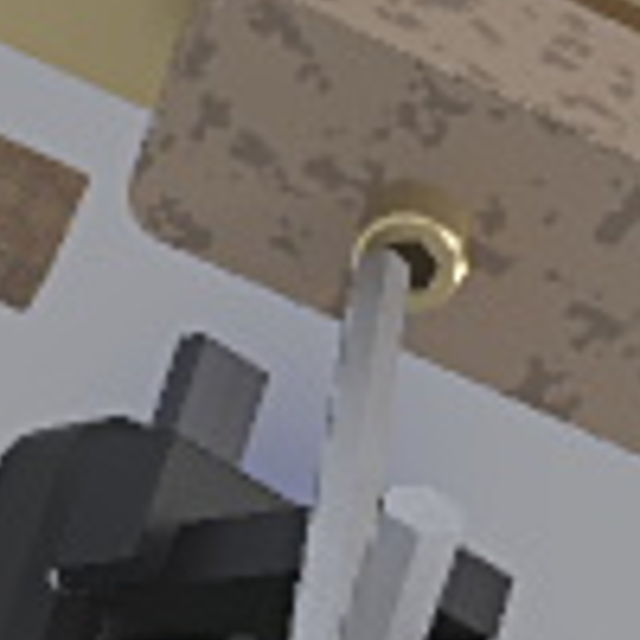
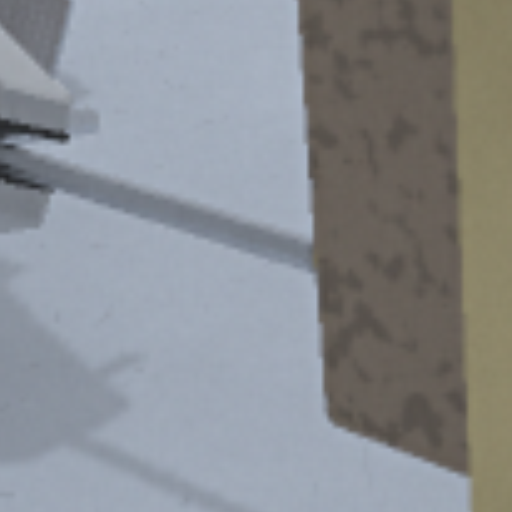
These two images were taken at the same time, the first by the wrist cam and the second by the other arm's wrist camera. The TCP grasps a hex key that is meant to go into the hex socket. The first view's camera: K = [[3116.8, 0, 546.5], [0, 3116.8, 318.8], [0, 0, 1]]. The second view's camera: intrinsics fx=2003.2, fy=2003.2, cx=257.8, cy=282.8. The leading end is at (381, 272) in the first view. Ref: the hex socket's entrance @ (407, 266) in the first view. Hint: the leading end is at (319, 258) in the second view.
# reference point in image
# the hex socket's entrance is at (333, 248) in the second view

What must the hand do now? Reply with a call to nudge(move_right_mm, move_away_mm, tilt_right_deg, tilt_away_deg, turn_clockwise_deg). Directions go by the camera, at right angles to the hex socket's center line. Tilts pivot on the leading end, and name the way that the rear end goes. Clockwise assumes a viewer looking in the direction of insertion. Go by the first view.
nudge(1.7, 0.3, 0, 0, 9)
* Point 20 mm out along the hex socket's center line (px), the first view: (387, 402)
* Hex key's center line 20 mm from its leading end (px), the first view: (360, 409)
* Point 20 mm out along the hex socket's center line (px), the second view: (219, 213)
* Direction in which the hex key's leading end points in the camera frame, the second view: [0.70, 0.24, -0.67]
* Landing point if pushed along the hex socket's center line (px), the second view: (332, 262)
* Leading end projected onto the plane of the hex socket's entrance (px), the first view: (383, 258)
